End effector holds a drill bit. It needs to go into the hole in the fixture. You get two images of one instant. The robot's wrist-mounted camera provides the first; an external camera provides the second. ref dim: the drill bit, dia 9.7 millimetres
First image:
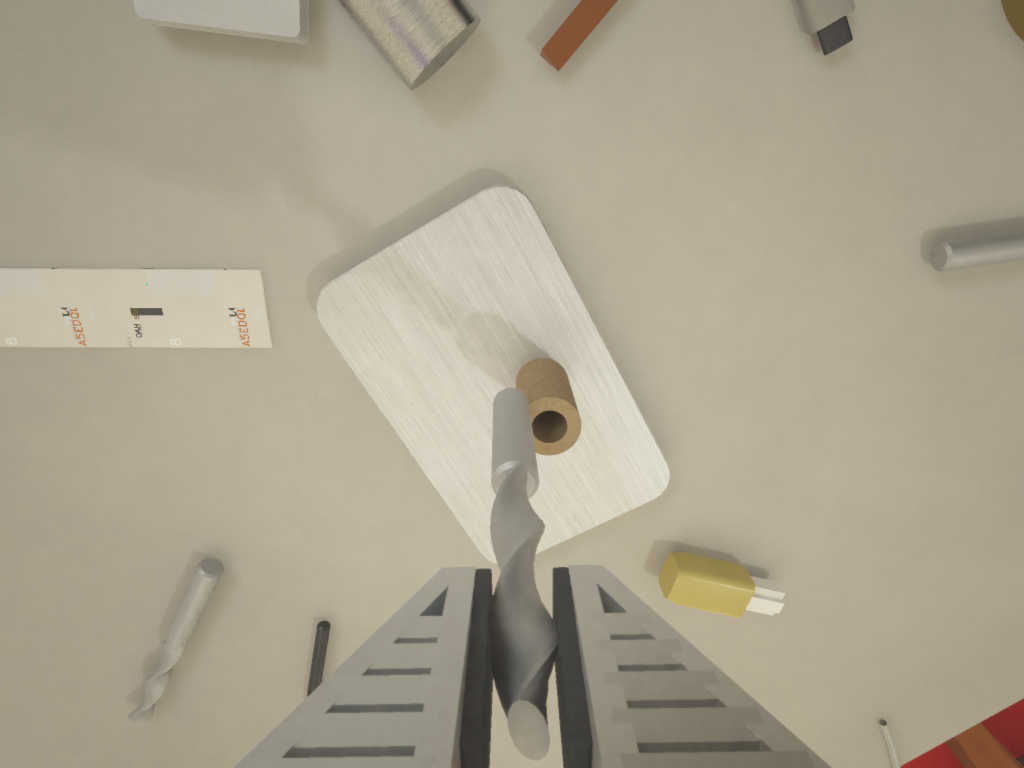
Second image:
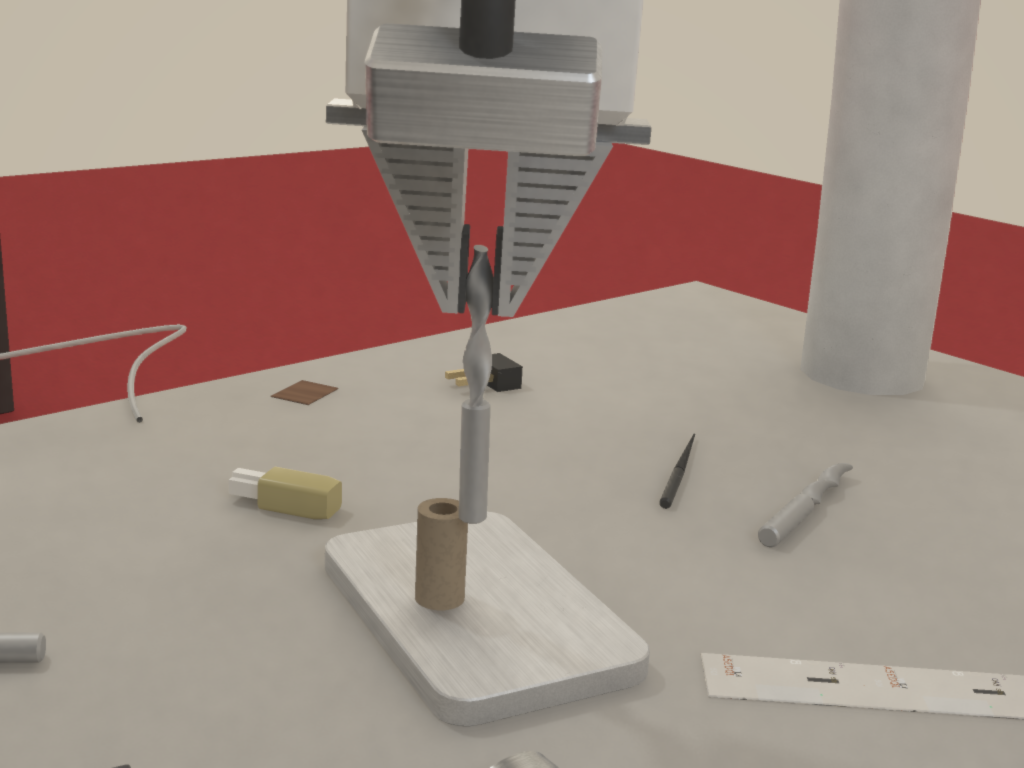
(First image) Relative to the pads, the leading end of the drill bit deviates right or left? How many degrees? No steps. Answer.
1.5° left
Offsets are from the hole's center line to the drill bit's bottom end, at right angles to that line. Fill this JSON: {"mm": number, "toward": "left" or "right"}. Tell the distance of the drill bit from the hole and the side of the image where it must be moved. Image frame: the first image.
{"mm": 10, "toward": "right"}
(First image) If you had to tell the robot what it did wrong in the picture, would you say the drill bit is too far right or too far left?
I'd say it's too far left.
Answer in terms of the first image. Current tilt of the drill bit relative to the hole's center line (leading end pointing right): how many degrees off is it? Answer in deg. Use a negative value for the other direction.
-0.9
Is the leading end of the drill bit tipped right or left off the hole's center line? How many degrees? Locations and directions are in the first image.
0.9° left
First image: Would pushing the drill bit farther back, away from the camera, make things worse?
No
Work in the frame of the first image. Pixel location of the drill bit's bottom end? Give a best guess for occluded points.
(510, 402)
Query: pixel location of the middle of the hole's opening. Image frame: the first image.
(549, 426)
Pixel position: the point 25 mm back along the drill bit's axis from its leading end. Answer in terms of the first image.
(513, 444)
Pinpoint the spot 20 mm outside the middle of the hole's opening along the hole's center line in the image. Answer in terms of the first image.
(555, 461)
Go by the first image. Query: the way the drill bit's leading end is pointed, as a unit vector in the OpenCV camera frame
[-0.02, -0.35, 0.94]
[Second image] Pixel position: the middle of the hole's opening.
(443, 508)
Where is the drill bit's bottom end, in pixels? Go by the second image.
(472, 519)
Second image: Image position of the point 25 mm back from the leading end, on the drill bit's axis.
(474, 451)
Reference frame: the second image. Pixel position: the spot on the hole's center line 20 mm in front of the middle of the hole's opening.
(445, 455)
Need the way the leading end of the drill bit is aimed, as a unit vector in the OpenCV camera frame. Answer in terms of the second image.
[-0.04, 0.94, 0.33]
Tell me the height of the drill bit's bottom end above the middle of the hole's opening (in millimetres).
0
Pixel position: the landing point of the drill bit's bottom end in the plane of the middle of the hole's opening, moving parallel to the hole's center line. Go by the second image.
(472, 519)
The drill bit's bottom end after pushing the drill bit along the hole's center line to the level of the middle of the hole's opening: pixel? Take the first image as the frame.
(510, 402)
